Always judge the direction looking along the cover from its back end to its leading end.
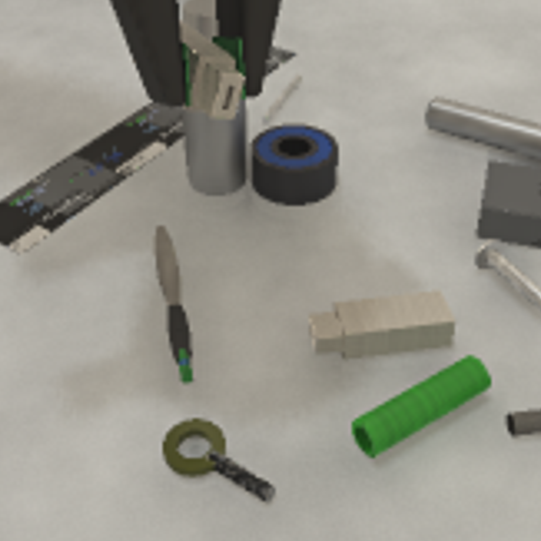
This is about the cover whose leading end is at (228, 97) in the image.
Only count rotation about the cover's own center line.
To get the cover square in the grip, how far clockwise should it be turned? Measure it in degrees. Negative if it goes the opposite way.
13
